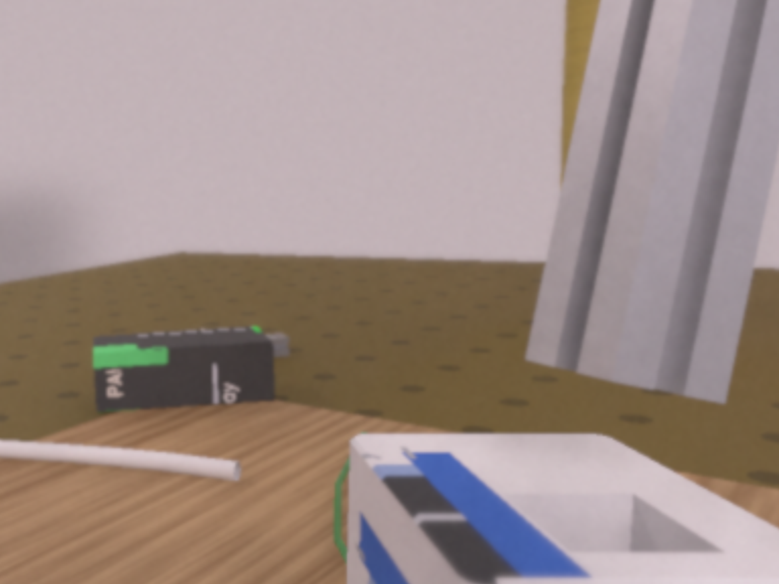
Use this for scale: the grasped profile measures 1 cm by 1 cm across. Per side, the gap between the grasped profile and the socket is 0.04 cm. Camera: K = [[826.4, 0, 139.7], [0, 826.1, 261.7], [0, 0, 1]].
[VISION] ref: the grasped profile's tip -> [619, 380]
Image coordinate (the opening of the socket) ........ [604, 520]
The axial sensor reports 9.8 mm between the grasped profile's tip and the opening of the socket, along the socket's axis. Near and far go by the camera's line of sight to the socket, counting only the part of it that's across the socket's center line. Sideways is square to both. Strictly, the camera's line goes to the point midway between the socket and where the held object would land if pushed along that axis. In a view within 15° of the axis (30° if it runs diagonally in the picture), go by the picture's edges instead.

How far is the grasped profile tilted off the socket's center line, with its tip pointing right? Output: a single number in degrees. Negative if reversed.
-7
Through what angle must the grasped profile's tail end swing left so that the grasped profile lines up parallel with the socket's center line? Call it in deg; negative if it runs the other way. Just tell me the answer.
7
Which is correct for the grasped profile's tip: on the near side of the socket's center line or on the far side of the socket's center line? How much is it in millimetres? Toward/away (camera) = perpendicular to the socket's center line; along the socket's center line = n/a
5.6 mm to the far side
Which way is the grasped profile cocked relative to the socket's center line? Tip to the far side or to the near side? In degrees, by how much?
10° to the near side
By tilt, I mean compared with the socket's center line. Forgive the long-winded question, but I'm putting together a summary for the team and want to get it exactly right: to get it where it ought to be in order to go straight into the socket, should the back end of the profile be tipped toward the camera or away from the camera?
Toward
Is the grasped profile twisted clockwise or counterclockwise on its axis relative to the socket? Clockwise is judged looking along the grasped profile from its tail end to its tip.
counterclockwise
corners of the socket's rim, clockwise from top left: [502, 493], [633, 493], [726, 552], [570, 552]
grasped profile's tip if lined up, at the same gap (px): [611, 394]
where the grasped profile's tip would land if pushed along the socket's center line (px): [612, 497]
